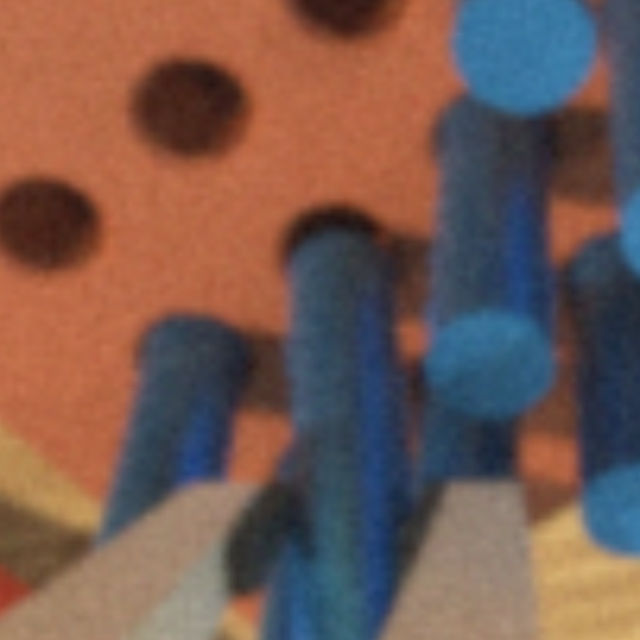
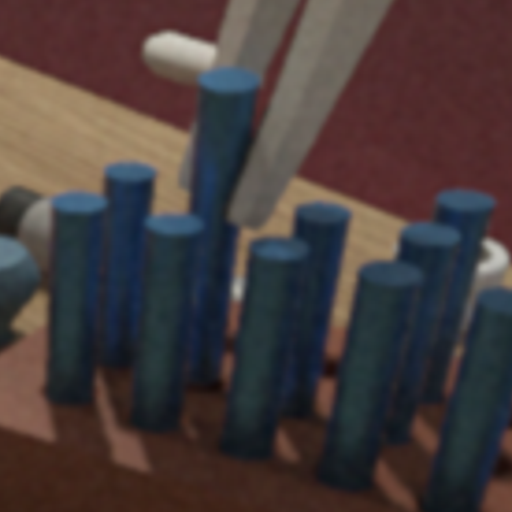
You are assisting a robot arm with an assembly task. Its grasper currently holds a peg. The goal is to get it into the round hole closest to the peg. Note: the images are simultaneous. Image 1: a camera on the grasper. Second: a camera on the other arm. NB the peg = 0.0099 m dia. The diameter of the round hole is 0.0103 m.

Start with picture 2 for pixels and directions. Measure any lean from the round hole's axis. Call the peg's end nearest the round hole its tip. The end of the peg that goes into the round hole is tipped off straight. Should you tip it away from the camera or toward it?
toward
